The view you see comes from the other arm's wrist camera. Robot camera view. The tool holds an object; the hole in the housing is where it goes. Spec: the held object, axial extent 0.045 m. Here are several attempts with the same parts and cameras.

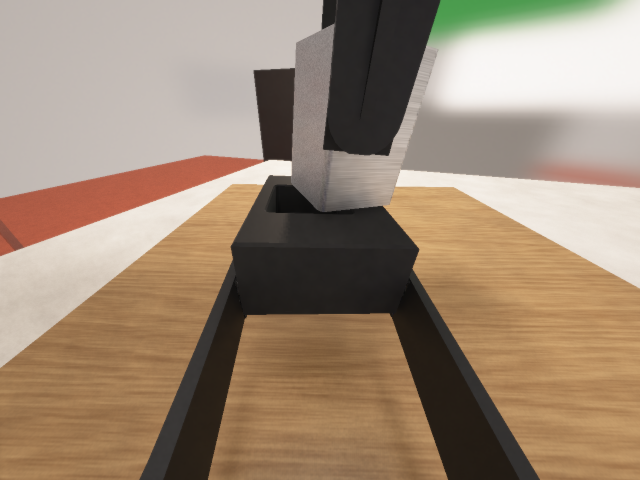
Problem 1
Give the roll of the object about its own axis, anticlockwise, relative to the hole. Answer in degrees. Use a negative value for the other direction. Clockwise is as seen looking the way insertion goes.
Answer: 21.5
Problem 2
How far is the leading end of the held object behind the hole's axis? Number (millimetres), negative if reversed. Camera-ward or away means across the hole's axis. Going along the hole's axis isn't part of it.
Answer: 1.0
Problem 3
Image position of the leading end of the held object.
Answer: (337, 192)

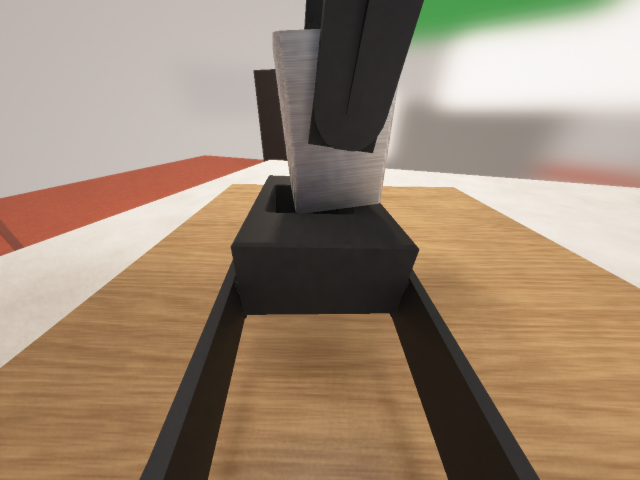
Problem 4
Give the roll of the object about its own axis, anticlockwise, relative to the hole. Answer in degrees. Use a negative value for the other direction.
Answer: 6.4
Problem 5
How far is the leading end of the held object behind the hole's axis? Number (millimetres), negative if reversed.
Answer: 0.5
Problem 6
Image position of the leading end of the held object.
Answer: (330, 190)
